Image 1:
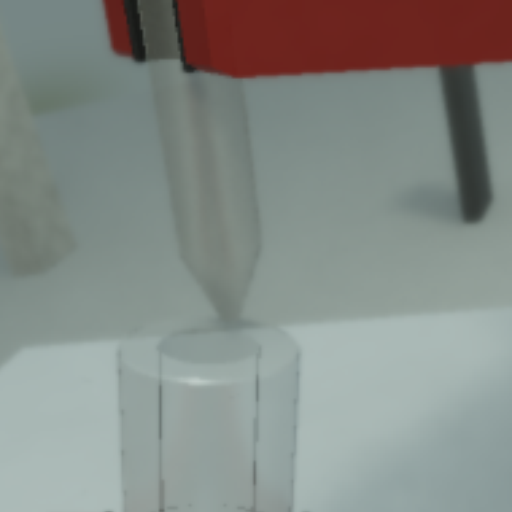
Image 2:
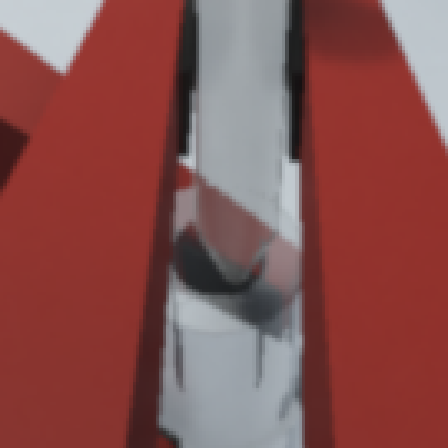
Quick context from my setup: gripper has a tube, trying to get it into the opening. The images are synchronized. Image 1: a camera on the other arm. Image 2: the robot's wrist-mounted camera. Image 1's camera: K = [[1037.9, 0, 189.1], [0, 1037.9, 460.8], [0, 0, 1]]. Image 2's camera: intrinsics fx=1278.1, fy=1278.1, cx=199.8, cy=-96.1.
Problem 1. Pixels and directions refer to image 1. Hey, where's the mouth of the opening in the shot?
(208,345)

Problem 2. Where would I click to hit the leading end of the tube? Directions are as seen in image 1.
(230,317)

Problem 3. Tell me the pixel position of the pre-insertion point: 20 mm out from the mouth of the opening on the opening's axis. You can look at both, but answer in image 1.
(210,180)

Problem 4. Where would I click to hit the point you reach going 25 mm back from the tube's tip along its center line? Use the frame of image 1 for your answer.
(201,114)

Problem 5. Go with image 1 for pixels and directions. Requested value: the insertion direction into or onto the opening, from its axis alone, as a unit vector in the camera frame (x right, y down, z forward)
[0.00, 0.89, 0.45]

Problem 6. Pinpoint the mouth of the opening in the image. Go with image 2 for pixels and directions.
(218,254)

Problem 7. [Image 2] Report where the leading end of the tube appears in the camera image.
(235,275)

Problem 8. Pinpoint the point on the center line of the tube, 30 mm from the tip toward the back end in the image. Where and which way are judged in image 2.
(240,87)

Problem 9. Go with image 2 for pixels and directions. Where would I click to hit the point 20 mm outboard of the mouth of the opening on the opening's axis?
(218,156)

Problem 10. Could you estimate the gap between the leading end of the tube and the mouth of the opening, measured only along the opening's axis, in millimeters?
2.2 mm

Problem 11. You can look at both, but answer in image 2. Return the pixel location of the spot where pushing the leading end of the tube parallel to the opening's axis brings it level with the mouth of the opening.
(235,285)

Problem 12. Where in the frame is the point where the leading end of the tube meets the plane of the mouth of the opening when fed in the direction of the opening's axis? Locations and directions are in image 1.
(230,333)

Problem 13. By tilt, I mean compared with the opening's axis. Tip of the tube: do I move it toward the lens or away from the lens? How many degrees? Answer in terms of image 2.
Away from the lens, 9.6°

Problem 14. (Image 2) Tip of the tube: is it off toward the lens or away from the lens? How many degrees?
Toward the lens, 9.6°

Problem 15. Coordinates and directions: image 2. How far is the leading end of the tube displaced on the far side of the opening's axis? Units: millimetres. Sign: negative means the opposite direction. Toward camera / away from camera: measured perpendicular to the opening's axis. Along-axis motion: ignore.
-4.5

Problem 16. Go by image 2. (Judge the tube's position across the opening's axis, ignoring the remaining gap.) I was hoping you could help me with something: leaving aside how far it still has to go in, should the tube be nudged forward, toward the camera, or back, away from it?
back

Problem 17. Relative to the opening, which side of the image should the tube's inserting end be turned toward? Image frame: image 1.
Left

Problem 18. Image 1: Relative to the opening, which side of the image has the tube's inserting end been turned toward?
Right
